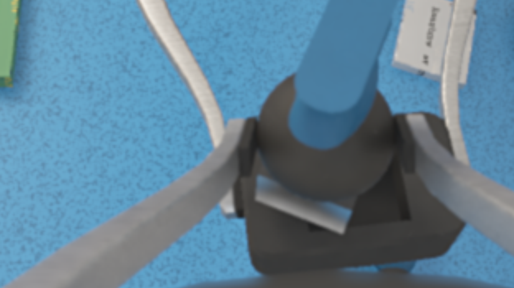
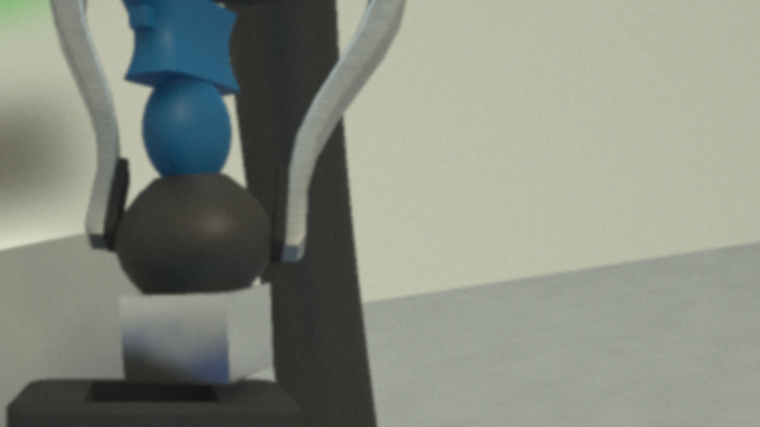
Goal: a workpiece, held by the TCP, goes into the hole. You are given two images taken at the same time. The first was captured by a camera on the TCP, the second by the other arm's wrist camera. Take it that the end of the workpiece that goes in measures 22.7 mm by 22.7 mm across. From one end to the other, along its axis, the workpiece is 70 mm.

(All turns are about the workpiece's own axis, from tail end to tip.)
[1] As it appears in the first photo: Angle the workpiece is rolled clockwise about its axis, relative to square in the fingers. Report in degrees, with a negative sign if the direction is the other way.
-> 21

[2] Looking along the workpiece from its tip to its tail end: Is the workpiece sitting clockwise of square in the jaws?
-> No
